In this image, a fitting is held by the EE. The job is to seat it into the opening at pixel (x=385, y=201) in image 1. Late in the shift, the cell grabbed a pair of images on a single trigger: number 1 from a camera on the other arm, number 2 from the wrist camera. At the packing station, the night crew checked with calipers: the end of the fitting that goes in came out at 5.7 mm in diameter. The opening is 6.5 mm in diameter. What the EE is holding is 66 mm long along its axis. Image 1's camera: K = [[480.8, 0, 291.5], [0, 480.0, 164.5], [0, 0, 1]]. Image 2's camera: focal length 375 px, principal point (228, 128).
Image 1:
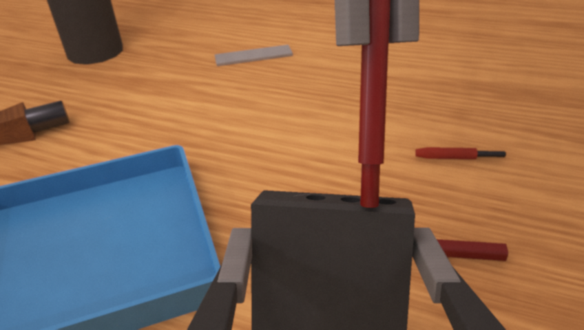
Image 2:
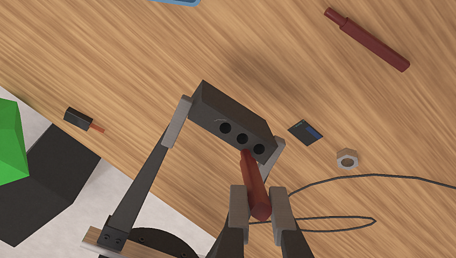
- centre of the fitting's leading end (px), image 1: (369, 205)
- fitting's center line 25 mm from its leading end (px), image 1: (372, 124)
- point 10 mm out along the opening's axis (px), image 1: (387, 171)
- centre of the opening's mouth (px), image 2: (259, 149)
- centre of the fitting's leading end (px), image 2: (245, 153)
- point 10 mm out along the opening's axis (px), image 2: (261, 156)
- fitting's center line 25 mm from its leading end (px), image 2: (250, 170)
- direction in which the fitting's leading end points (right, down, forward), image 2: [-0.05, -0.29, 0.96]
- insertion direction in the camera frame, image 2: [-0.05, -0.32, 0.95]
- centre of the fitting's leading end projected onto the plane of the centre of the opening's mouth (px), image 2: (245, 153)
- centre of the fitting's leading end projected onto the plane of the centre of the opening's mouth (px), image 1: (369, 206)
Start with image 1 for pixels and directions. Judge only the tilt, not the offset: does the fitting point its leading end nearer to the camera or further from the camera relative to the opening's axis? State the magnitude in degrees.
2° nearer
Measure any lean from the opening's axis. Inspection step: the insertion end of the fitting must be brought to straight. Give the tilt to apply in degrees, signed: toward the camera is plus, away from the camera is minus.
-2°
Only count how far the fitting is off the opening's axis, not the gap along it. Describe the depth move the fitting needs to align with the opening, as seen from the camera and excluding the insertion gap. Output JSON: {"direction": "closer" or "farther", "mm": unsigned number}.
{"direction": "farther", "mm": 6.2}
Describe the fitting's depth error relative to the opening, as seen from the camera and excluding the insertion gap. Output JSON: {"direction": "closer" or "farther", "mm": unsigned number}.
{"direction": "closer", "mm": 6.2}
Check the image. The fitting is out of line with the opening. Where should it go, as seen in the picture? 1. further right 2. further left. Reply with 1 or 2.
1
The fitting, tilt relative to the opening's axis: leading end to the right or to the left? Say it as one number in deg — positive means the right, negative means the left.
1
